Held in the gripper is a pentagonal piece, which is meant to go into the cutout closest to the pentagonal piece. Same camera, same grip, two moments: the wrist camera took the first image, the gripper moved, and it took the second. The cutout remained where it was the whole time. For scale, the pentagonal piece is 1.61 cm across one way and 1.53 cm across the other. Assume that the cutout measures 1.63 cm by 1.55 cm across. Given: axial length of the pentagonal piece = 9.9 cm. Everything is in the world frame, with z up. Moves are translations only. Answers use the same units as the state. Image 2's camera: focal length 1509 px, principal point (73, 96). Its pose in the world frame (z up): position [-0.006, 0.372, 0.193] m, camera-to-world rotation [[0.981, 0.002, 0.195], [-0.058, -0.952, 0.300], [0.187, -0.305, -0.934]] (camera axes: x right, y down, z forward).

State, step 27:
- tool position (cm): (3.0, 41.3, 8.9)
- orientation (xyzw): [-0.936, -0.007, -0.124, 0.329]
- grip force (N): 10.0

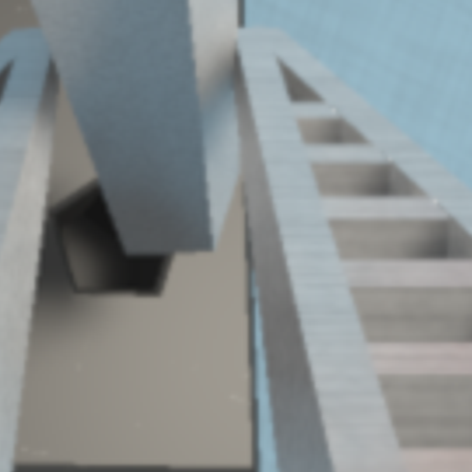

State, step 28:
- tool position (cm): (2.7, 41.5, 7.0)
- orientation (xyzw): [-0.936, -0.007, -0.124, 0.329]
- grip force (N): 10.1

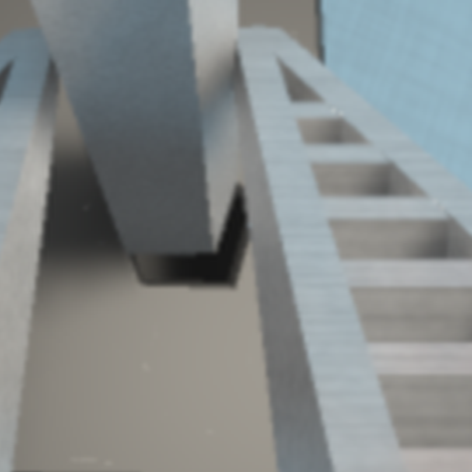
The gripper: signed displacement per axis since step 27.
(-0.3, 0.2, -1.9)
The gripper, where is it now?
(2.7, 41.5, 7.0)
